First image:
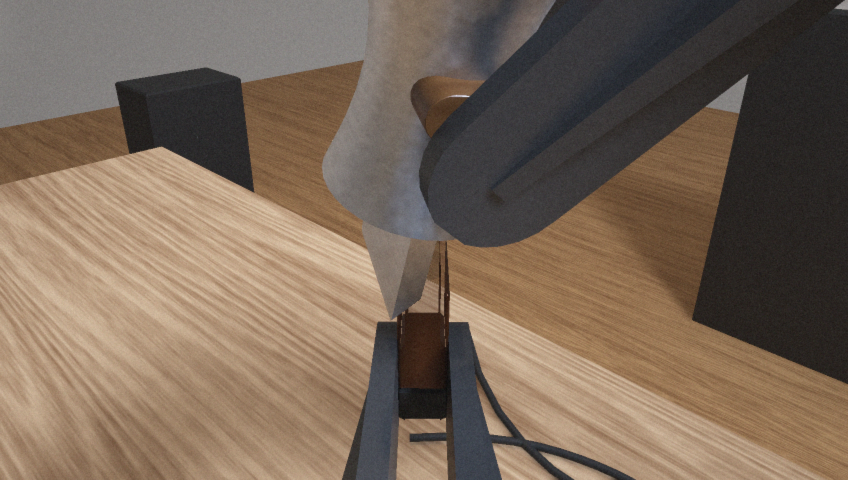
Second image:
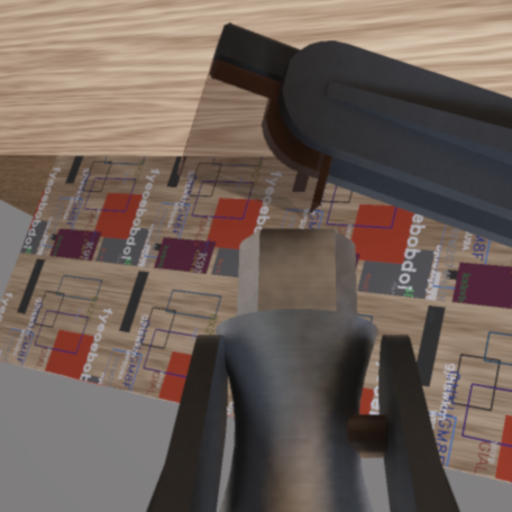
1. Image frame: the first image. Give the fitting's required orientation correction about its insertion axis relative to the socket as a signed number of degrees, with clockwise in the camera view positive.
17°
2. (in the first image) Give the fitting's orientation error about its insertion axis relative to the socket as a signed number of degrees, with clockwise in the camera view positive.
-17°
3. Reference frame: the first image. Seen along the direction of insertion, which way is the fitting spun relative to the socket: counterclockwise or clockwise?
It's spun counterclockwise.
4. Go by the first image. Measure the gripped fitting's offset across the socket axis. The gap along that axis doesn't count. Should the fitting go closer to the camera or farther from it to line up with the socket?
Farther
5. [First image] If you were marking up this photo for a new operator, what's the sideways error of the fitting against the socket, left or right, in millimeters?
Left, 5.8 mm
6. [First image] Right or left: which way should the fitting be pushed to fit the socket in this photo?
It should be pushed to the right.
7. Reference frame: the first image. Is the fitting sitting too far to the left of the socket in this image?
Yes
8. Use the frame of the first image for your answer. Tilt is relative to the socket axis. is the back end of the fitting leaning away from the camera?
no
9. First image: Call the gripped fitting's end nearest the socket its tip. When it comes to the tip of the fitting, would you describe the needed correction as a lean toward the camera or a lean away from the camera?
Toward
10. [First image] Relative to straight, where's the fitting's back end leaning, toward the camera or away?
It's leaning toward the camera.
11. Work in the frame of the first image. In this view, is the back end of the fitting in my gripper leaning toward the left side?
No
